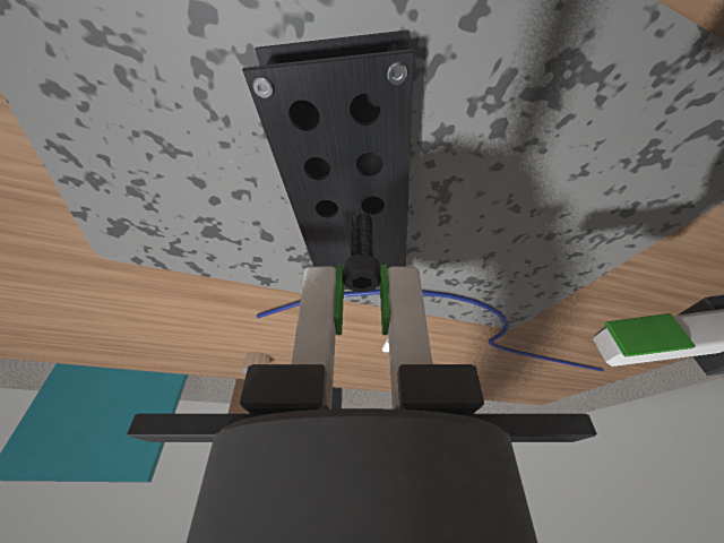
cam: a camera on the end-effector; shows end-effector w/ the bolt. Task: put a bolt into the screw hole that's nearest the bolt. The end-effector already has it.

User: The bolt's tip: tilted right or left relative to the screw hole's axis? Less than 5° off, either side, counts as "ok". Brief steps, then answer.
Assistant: Tip at [361, 219]
30 mm back along its center line: [361, 269]
If it were straight, that would be at [361, 269]
The difference has a component of 0.0 px right
At about 2.4 px/mm, that's 0.0 / 2.4 = 0.0 mm
Its rear end leans asin(0.0 / 30) = 0° that way
Final answer: ok

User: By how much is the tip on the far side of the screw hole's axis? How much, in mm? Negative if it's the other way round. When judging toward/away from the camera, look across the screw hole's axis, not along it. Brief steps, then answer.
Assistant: Tip at [361, 219], screw hole at [372, 205]
Gap along the axis ≈ 7.5 mm
Pushed straight in, it lands at [361, 209]
Its miss has a component of 3.1 px to the far side
Scale that way ≈ 1.58 px/mm
Offset = 3.1 / 1.58 = 2.0 mm
Final answer: +2.0

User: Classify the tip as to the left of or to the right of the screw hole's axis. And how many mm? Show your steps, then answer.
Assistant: Tip at [361, 219], screw hole at [372, 205]
Gap along the axis ≈ 7.5 mm
Pushed straight in, it lands at [361, 209]
Its miss has a component of 10.9 px left
Scale that way ≈ 2.04 px/mm
Offset = 10.9 / 2.04 = 5.3 mm
Final answer: left, 5.3 mm
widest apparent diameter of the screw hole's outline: 23 px
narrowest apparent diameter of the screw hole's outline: 18 px
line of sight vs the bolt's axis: 43°
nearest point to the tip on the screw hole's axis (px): [373, 216]
